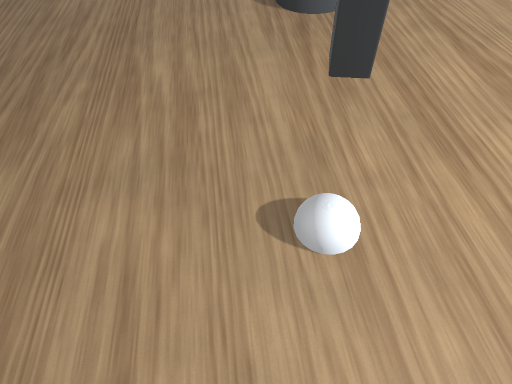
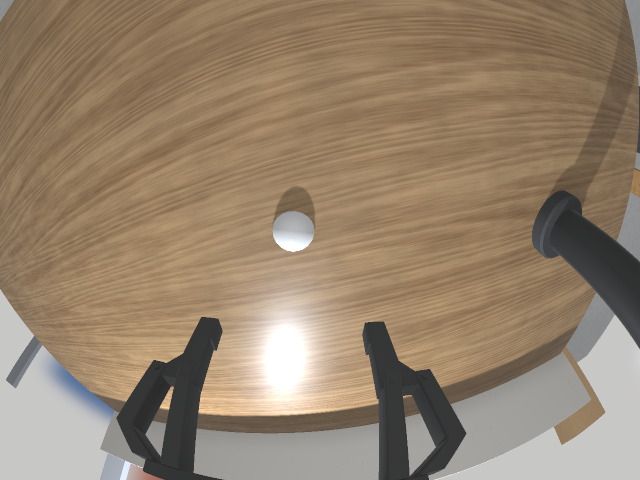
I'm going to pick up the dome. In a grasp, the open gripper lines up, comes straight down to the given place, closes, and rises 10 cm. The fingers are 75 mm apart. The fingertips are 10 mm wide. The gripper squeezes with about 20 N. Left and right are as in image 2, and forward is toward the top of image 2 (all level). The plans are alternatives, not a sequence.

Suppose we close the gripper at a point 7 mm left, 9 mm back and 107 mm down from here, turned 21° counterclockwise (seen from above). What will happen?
It slips out of the fingers as they lift.

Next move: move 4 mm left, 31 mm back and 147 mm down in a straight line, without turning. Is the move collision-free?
No.

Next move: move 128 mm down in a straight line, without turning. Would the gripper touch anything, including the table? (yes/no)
yes
